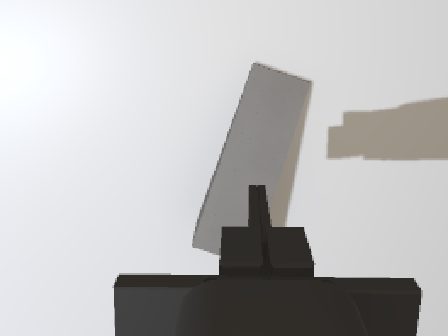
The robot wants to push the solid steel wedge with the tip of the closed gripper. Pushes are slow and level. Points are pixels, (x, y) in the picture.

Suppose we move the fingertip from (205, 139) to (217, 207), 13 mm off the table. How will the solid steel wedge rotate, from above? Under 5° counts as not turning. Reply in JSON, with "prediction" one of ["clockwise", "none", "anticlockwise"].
{"prediction": "anticlockwise"}
